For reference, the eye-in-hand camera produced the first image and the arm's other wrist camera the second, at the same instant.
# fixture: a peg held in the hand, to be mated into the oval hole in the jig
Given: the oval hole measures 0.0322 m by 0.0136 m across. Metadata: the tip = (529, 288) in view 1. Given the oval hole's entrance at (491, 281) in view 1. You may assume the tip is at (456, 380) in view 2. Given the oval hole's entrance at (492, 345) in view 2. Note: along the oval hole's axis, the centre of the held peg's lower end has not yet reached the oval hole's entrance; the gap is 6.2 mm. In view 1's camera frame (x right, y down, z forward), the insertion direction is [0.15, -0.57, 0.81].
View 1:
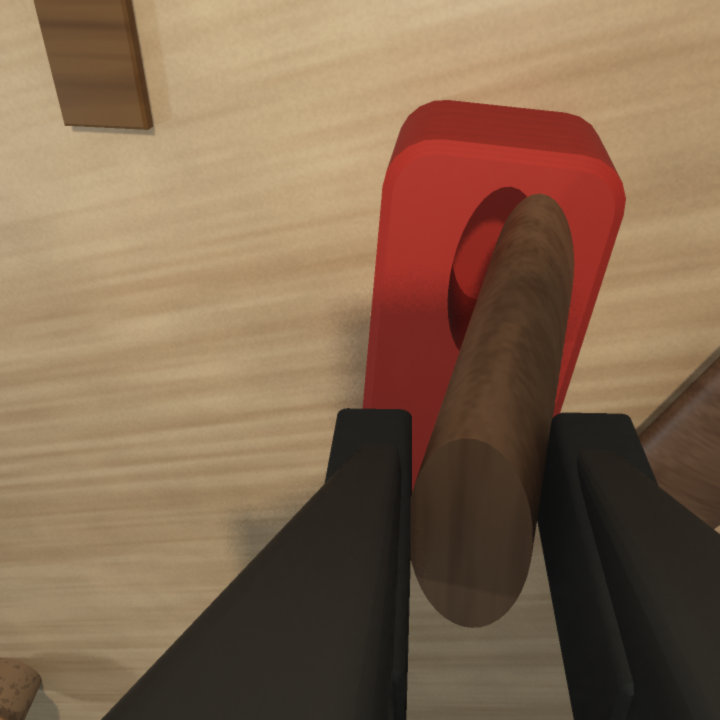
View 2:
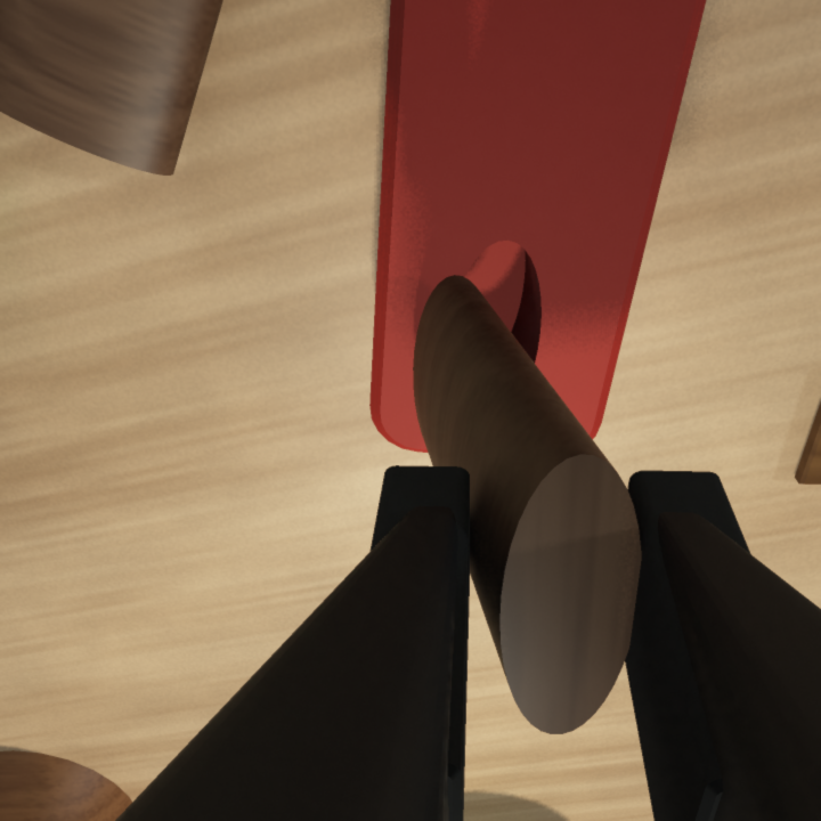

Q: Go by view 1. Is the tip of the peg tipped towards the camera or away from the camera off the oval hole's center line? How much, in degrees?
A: towards, 3 degrees
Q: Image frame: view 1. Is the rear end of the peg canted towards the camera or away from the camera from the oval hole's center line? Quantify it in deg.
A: away, 3 degrees
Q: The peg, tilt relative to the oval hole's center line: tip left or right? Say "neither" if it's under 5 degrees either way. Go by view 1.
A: right
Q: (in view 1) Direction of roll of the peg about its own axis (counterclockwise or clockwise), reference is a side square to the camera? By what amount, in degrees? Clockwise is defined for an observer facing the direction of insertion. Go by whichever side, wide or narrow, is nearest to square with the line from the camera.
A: counterclockwise, 6 degrees
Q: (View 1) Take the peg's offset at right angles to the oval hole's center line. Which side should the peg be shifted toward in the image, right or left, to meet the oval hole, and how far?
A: Left, 5.8 mm
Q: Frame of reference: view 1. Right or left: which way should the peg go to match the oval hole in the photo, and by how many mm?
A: Left, 5.8 mm
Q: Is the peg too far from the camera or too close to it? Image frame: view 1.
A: Too close to the camera, by 1.4 mm.
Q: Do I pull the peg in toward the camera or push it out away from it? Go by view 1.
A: Push it out away from the camera, 1.4 mm.
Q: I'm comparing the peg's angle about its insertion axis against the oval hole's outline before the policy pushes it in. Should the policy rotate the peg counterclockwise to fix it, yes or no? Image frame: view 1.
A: No.
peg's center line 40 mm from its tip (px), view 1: (482, 485)
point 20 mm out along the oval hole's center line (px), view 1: (493, 349)
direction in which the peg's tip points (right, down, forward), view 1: [0.32, -0.62, 0.72]
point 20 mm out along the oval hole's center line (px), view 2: (503, 417)
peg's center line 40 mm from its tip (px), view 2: (541, 552)
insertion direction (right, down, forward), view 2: [0.03, -0.53, 0.85]
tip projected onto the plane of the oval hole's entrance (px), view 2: (455, 360)
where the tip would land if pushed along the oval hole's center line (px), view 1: (527, 269)
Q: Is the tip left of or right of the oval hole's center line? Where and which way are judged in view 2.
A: left
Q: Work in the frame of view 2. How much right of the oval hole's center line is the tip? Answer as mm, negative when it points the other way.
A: -5.7
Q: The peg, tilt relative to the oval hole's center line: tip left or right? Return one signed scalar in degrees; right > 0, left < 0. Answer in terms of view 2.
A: -11
